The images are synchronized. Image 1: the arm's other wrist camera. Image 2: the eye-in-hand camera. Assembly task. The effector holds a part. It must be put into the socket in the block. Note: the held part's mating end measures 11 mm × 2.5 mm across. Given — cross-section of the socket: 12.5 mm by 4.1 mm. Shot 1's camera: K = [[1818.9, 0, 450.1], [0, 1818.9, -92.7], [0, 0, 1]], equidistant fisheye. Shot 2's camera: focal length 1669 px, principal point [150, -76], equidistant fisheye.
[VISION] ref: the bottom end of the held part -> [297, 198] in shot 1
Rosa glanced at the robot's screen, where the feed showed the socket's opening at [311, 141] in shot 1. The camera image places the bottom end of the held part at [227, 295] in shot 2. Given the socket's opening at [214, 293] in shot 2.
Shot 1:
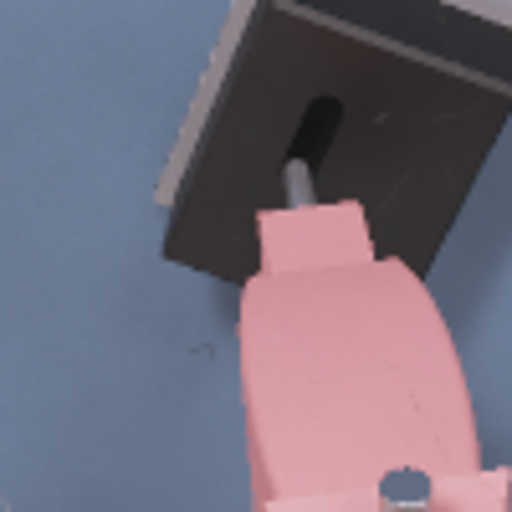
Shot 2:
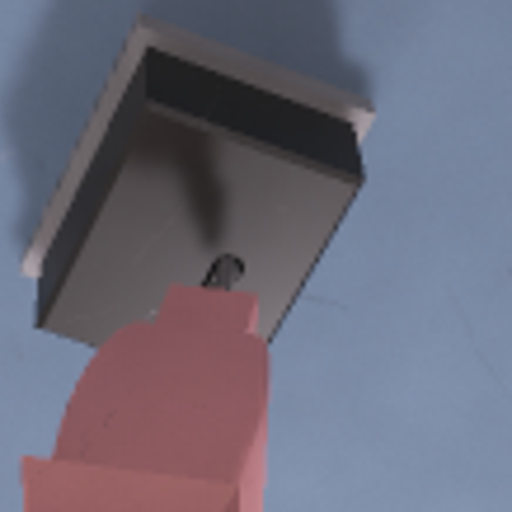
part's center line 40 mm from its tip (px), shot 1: [359, 464]
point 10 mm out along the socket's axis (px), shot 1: [305, 190]
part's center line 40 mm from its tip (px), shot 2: [160, 488]
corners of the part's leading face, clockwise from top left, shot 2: [218, 258], [238, 260], [235, 331], [216, 329]
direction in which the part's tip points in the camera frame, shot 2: [0.21, -0.30, 0.93]
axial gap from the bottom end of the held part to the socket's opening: 5.6 mm
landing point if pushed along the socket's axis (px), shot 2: [225, 268]
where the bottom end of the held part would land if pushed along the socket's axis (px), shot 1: [300, 170]

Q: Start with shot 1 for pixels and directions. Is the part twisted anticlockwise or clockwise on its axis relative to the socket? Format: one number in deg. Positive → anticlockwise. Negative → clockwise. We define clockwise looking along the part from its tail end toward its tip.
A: 23.2

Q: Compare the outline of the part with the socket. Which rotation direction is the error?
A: Counterclockwise

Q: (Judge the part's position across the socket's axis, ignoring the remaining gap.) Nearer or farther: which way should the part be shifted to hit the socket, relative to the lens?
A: Nearer

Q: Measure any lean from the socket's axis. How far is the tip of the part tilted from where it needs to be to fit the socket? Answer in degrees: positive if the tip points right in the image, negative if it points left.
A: -12.7°

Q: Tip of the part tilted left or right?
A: Left

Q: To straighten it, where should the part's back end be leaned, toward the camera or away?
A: It should be leaned toward the camera.

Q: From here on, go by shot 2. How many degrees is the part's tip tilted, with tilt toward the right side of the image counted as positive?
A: 11.5°

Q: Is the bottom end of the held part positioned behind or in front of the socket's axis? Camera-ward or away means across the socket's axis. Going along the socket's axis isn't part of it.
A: in front

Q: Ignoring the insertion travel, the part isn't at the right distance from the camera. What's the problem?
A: It's too close to the camera.
